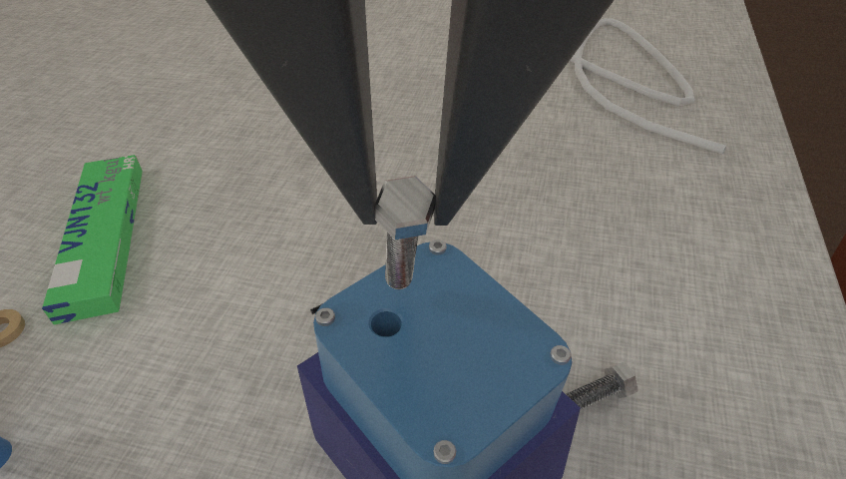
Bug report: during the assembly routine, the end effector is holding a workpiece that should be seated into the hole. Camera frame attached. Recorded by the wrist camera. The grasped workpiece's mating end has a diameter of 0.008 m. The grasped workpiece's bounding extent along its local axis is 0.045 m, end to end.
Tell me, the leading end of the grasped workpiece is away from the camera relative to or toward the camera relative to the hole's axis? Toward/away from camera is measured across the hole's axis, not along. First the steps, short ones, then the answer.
Tip at (398, 277), hole at (386, 322)
Gap along the axis ≈ 8.6 mm
Pushed straight in, it lands at (398, 295)
Its miss has a component of 26.7 px away from the camera
Scale that way ≈ 2.77 px/mm
Offset = 26.7 / 2.77 = 9.6 mm
Answer: away
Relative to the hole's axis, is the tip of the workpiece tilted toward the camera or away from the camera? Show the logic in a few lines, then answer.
If it were straight, the workpiece would be seen about 39° from end-on
It's seen about 23° from end-on
Its back end leans 39 - 23 = 16° toward the camera, so its tip points away from the camera
Answer: away
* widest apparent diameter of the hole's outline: 31 px
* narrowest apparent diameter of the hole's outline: 25 px
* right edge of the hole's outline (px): (401, 322)
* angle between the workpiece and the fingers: 3 deg
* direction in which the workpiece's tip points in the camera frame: [-0.07, 0.44, 0.89]
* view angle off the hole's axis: 35 deg
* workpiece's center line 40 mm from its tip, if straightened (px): (398, 172)
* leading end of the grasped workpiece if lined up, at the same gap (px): (385, 304)
